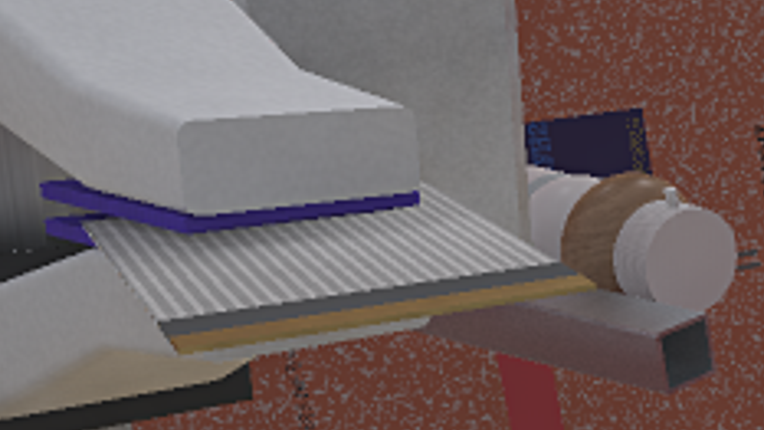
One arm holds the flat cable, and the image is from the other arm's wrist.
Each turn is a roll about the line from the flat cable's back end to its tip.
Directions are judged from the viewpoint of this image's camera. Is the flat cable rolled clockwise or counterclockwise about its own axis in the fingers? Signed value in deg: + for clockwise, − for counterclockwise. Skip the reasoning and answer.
-5
